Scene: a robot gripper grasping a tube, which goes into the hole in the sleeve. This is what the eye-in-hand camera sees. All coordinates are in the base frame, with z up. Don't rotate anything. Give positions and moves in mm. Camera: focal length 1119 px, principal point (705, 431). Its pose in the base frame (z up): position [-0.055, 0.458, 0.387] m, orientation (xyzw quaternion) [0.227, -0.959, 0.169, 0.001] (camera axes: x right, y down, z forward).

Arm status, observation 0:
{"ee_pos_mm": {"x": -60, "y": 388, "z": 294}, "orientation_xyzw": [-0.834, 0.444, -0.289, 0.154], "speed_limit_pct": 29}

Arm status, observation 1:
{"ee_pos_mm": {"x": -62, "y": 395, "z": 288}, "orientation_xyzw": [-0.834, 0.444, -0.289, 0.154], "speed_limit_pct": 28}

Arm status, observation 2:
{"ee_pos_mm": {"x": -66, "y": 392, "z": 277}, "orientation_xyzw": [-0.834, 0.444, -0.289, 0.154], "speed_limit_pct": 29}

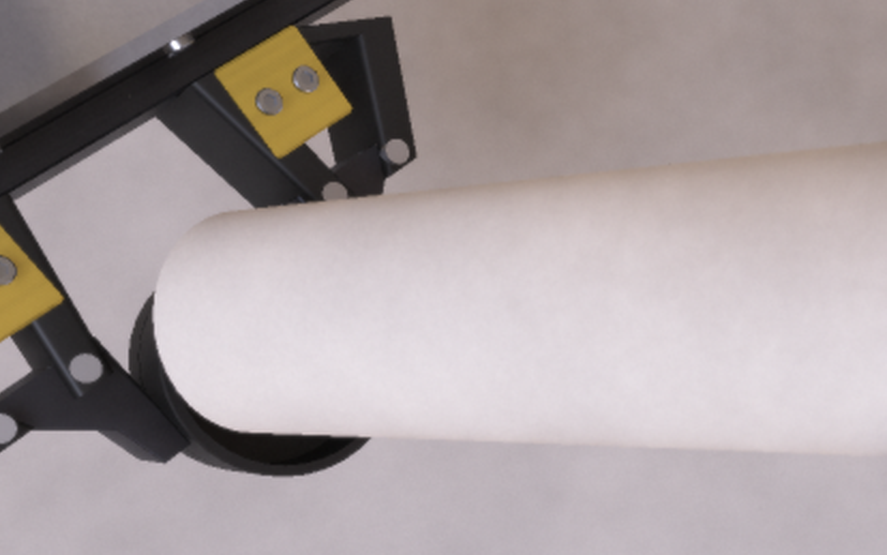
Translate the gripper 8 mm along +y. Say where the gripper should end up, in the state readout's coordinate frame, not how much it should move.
{"x": -66, "y": 400, "z": 277}
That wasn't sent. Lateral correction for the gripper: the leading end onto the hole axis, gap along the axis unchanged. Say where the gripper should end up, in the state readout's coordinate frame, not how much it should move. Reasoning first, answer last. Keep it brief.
Now at {"x": -66, "y": 392, "z": 277}
Move by {"x": -8, "y": 0, "z": -6}
x: -66 - 8 = -74
y: 392 + 0 = 392
z: 277 - 6 = 271
=> {"x": -74, "y": 392, "z": 271}
